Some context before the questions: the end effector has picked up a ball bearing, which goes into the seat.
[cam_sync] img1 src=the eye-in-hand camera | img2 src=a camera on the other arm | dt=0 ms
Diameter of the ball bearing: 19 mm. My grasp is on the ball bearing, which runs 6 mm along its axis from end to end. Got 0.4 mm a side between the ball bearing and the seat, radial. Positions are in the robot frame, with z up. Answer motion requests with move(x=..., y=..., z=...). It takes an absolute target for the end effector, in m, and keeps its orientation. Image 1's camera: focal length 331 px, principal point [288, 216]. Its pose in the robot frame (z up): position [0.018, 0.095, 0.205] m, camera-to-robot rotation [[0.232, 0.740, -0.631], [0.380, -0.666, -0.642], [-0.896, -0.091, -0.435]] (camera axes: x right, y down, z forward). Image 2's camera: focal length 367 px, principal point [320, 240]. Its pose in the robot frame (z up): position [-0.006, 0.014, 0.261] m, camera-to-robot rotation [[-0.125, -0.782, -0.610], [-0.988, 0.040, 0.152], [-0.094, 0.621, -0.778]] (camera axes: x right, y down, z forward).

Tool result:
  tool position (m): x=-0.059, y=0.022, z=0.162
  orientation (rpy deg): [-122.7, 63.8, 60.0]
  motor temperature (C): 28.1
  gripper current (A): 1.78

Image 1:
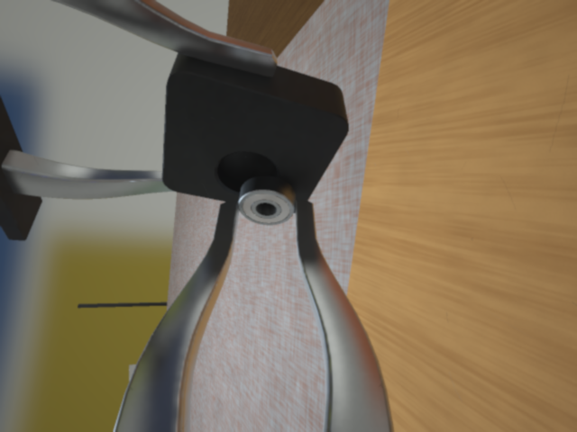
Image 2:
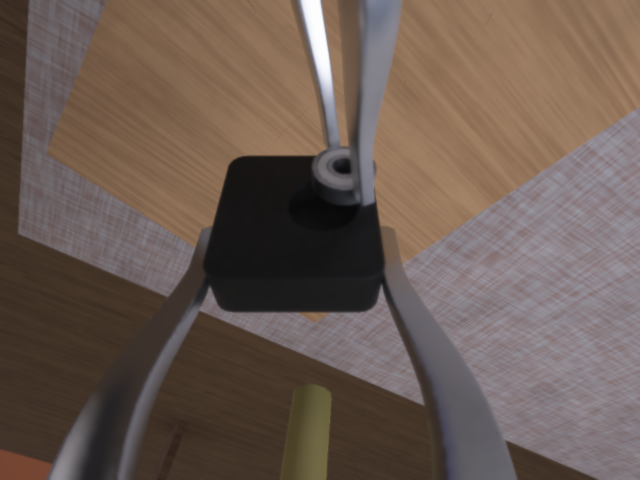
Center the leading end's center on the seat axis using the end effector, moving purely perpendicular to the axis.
move(x=-0.060, y=0.027, z=0.171)
